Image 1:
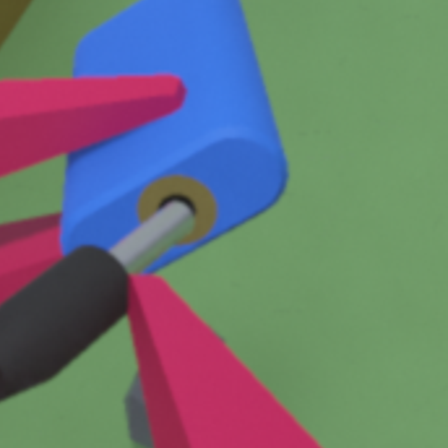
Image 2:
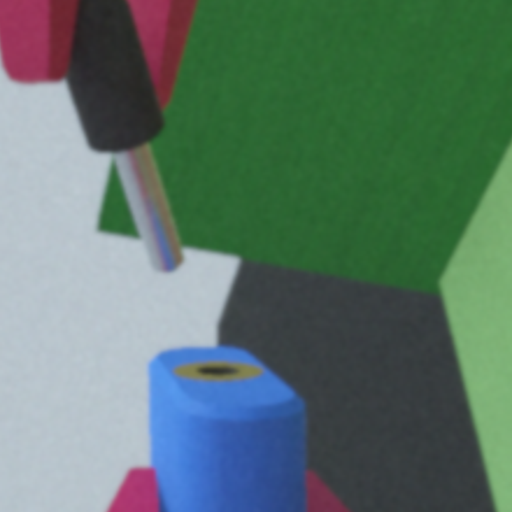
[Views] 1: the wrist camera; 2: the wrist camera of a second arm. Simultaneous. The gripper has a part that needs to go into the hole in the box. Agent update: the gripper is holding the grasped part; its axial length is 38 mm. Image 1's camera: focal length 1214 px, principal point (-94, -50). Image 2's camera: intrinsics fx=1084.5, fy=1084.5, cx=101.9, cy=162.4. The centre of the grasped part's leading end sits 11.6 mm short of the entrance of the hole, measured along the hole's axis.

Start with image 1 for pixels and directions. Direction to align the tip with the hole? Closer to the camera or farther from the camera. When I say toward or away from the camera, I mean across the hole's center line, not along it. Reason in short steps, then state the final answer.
Image 1: tip at (181, 216), hole at (177, 210)
Image 2: tip at (169, 265), hole at (218, 371)
Let g be the gap along the axis, d the offset away from image 1's camera, and s the offset to the right in image 1
s ≈ 0.5 mm
In image 1 it looks 0.7 mm out along the axis: 0.49 g + 0.87 d = 0.7
In image 2 it looks 11.8 mm out along the axis: 0.98 g - 0.06 d + 0.21 s = 11.8
Solving: g = 11.6 mm, d = -5.7 mm
Final answer: farther

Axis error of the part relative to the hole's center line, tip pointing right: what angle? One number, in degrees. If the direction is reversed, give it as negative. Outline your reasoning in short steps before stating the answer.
Tip at (181, 216)
30 mm back along its center line: (33, 334)
If it were straight, that would be at (198, 376)
The difference has a component of 162.5 px left
At about 10.38 px/mm, that's 162.5 / 10.38 = 15.7 mm
Its tail end leans asin(15.7 / 30) = 32° that way, so its tip points right
Final answer: 32
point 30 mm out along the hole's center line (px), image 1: (191, 353)
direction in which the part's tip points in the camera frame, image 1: [0.66, -0.24, 0.72]
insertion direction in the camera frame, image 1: [0.16, -0.30, 0.94]
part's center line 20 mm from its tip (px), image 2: (120, 115)
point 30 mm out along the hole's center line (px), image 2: (213, 101)
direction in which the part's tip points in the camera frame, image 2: [0.28, 0.83, 0.48]
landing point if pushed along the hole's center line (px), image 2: (170, 366)
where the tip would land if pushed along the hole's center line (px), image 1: (176, 170)

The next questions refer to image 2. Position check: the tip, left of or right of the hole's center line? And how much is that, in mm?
5.3 mm left

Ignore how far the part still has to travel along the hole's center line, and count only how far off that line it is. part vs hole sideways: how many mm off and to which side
5.3 mm, left
